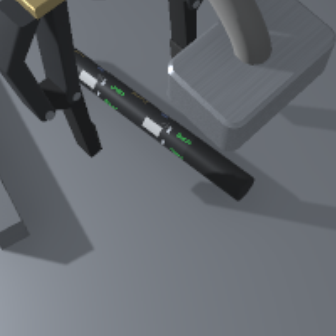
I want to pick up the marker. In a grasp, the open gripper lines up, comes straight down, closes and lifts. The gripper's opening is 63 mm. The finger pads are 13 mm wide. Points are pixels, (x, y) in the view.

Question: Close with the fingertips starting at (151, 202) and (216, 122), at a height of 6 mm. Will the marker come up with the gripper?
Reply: Yes
